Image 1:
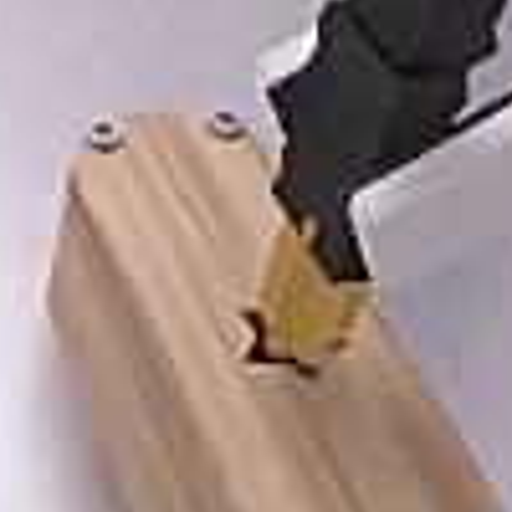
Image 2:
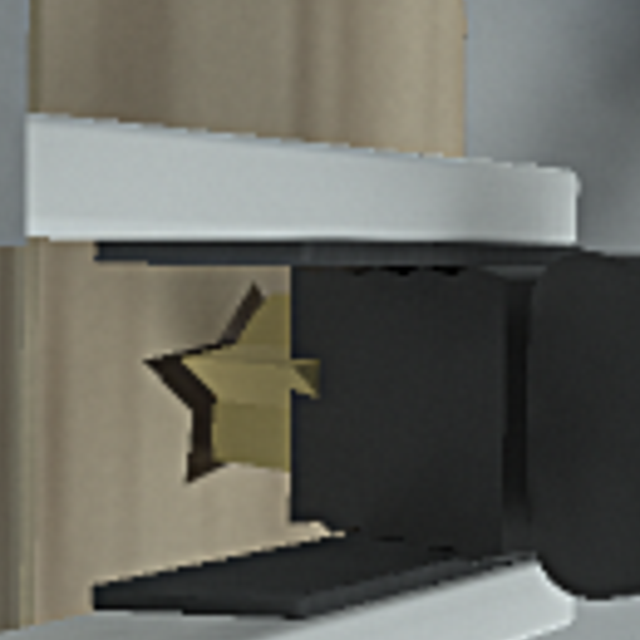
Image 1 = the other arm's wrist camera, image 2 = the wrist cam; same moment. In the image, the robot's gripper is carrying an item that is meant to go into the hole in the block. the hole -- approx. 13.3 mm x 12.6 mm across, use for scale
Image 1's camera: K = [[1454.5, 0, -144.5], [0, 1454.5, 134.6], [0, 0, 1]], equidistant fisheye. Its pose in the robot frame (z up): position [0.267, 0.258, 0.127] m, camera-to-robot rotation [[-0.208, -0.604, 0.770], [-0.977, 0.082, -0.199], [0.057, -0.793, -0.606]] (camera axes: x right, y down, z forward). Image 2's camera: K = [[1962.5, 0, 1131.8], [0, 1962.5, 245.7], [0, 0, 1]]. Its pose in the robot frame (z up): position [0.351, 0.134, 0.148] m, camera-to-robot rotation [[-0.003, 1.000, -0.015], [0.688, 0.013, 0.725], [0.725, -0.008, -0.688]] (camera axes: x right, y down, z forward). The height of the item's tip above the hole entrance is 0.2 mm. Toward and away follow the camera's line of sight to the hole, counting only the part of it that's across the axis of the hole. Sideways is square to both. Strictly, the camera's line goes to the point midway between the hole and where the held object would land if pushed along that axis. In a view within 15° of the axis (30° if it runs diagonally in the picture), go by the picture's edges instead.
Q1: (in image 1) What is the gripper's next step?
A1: Shift the item 0.6 mm left. Then push it straight in.
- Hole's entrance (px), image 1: (290, 338)
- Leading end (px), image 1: (295, 341)
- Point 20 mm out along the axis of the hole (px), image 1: (341, 192)
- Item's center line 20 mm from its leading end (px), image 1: (346, 195)
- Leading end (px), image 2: (250, 381)
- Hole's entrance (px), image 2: (253, 391)
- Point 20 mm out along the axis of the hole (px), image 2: (402, 407)
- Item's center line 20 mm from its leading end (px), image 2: (398, 395)
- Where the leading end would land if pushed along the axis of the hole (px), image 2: (249, 381)
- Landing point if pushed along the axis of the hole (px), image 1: (295, 342)
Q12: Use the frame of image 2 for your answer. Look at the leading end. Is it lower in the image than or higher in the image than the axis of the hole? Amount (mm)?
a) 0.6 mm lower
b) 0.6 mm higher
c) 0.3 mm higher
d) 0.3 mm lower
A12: b
